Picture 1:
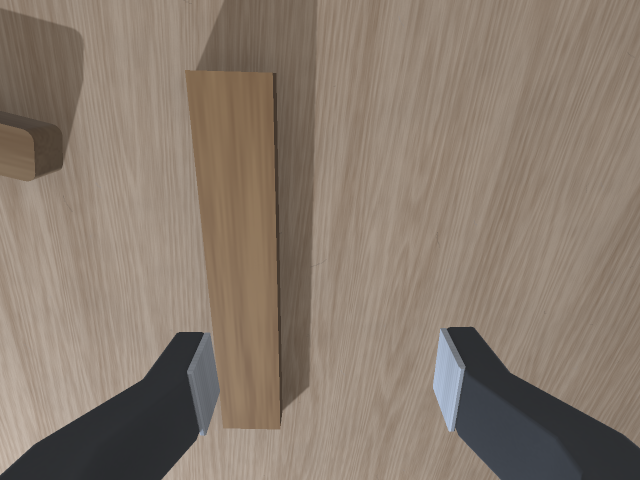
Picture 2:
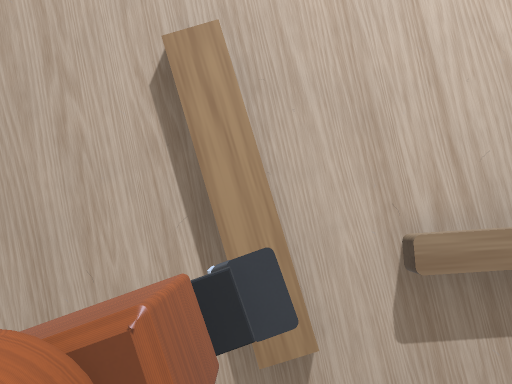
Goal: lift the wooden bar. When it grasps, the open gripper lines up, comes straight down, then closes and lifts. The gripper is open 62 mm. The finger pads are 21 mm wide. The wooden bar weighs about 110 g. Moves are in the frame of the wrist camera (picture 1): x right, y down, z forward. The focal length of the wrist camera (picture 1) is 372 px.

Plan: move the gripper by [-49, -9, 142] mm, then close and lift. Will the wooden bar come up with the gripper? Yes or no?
Yes

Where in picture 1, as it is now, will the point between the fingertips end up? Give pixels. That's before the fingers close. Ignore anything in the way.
[248, 277]

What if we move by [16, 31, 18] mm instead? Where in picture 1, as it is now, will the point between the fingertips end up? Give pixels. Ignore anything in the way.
[374, 438]

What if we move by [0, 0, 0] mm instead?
[325, 360]

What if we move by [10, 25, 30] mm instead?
[350, 401]

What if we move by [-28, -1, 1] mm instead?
[225, 356]

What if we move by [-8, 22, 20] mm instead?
[300, 407]

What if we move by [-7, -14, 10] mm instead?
[300, 305]

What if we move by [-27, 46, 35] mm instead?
[253, 451]
